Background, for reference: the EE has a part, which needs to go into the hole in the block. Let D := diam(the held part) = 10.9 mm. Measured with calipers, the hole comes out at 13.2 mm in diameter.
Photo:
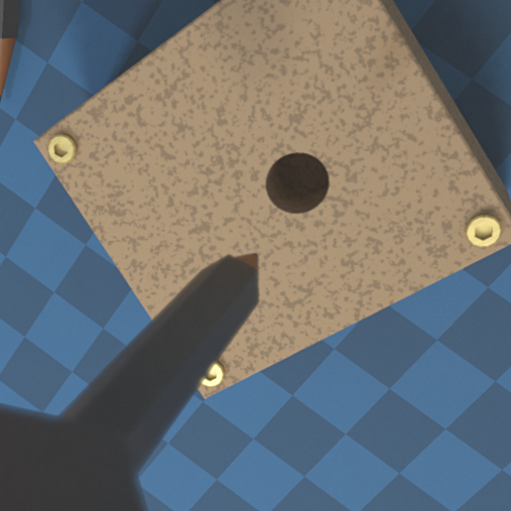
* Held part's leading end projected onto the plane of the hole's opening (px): (281, 209)
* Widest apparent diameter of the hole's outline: 64 px
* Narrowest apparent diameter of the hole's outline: 60 px
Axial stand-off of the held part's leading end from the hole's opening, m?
Hard to tell from nearly end-on: about 0.0190 to 0.0420 m. A side view would help.
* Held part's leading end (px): (255, 255)
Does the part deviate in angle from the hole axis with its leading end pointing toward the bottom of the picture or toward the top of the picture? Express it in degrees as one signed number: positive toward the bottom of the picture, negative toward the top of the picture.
1
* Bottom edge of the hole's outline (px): (293, 213)
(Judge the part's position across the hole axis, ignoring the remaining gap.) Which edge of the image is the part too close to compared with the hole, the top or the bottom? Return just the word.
bottom
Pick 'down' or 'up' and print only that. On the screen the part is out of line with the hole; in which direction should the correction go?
up
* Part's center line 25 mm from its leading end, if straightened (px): (232, 297)
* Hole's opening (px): (297, 183)
